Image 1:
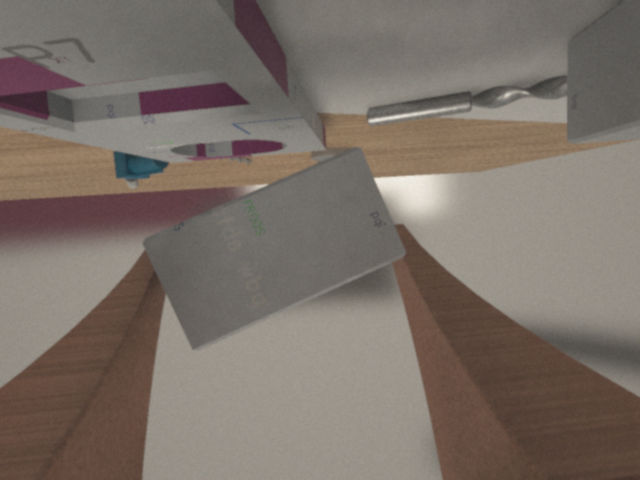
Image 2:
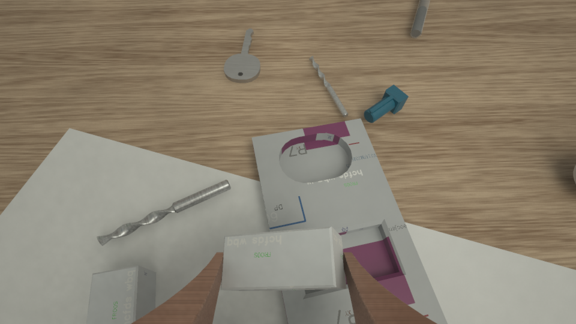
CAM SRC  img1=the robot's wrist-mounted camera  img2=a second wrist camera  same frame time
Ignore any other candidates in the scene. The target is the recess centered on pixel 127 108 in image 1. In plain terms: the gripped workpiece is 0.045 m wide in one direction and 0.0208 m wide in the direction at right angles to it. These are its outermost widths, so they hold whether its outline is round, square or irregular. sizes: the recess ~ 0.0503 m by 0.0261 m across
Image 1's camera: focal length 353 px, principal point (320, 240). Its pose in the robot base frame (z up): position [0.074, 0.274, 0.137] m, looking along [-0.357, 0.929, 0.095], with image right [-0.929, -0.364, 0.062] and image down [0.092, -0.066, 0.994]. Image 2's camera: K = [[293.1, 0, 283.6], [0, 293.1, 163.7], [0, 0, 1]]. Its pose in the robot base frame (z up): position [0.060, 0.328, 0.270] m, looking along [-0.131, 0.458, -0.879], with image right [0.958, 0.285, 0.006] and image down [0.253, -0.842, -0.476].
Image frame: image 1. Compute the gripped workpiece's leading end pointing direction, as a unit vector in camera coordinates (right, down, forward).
[-0.41, -0.91, -0.05]
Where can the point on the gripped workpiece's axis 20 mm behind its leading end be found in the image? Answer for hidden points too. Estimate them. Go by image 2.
(277, 259)
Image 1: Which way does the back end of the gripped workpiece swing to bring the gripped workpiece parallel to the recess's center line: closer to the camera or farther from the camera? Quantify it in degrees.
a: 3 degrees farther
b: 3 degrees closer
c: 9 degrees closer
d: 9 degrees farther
d
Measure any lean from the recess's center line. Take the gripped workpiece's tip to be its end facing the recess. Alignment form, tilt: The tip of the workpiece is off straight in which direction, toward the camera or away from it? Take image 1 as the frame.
The tip is off straight by 9° away from the camera.
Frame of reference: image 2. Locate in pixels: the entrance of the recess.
(346, 256)
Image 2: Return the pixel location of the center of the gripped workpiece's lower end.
(293, 264)
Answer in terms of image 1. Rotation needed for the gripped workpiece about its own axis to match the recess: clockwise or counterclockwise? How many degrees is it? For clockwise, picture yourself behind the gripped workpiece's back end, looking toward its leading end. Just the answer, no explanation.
Counterclockwise, 12 degrees
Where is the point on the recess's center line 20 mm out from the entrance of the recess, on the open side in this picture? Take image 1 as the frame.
(137, 196)
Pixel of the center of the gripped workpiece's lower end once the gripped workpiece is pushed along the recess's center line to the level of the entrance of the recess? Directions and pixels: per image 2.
(292, 272)
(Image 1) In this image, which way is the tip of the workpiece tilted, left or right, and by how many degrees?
Left, 18 degrees
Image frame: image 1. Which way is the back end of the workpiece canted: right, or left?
It's canted right.
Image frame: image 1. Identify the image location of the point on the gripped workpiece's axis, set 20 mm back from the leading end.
(295, 279)
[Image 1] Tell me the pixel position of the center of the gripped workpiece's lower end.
(257, 196)
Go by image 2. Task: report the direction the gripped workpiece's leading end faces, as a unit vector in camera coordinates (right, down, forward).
[0.34, 0.39, 0.86]
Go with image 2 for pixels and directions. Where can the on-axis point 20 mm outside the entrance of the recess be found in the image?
(354, 247)
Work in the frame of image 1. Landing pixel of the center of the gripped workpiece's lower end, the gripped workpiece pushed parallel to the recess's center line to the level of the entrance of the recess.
(249, 92)
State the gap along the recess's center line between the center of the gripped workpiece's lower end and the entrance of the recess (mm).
22.0 mm
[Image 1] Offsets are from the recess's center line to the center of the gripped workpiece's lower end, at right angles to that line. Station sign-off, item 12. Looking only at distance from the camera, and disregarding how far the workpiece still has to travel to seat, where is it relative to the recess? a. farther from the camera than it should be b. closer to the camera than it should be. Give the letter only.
b
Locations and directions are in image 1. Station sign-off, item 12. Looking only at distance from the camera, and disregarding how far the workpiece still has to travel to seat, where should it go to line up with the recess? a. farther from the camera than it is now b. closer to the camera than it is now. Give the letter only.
a
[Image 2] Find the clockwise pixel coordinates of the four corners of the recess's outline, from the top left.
(293, 242), (382, 222), (401, 271), (305, 293)
